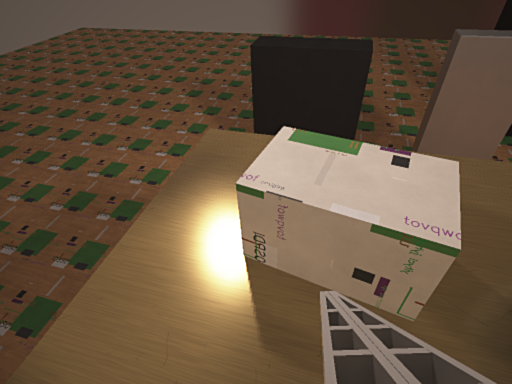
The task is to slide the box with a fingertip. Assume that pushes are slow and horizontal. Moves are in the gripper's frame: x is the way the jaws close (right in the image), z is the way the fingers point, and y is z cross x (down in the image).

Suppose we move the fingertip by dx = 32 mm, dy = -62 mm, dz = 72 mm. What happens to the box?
It slides along with almost no turn.
